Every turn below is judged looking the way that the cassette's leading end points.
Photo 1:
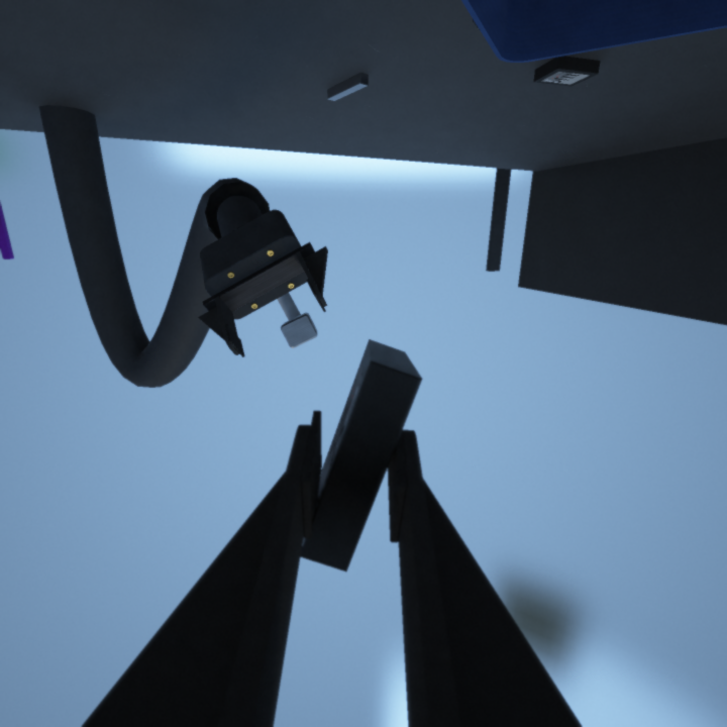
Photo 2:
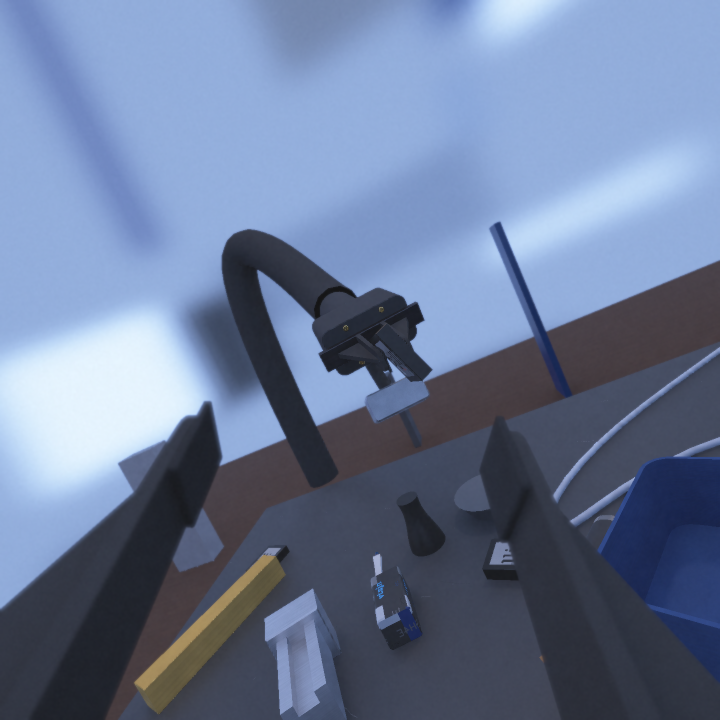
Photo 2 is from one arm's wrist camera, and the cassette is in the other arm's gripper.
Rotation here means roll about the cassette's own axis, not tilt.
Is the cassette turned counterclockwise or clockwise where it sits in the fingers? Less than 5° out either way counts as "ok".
Clockwise

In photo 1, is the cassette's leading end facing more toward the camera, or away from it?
Away
